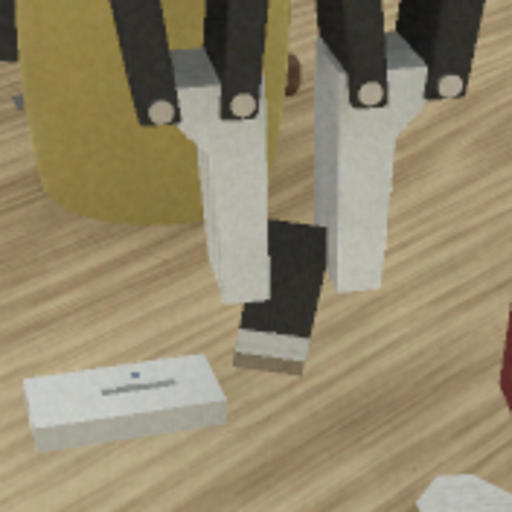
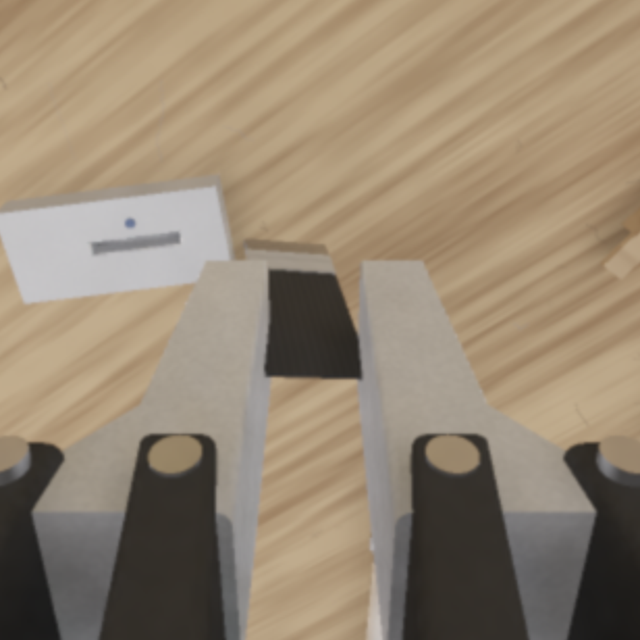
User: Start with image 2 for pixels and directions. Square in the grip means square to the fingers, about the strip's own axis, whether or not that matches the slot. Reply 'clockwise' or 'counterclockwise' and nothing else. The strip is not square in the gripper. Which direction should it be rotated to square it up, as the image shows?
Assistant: counterclockwise
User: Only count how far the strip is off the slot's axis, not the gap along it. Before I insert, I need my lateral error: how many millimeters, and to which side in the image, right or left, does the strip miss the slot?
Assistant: 27.0 mm, right
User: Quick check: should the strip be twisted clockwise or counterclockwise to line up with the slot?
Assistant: counterclockwise
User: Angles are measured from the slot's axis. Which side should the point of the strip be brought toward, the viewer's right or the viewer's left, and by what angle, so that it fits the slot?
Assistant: The viewer's right, 8°
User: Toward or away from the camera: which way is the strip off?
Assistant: Toward the camera
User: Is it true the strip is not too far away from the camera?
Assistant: Yes
